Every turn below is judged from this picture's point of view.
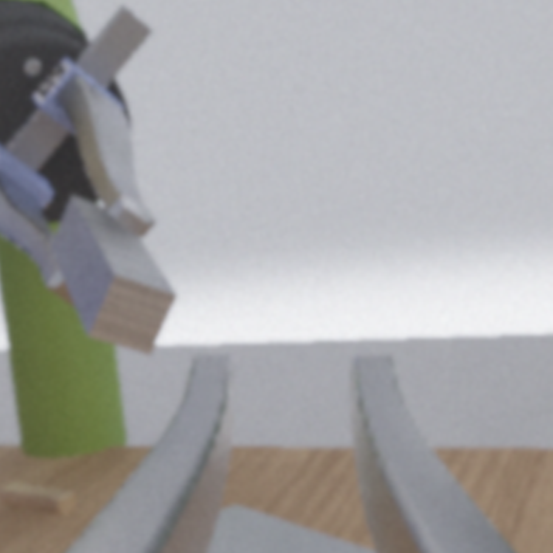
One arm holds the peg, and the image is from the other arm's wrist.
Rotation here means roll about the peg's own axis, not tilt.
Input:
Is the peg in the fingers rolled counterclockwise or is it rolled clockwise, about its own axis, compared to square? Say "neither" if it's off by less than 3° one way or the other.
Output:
counterclockwise
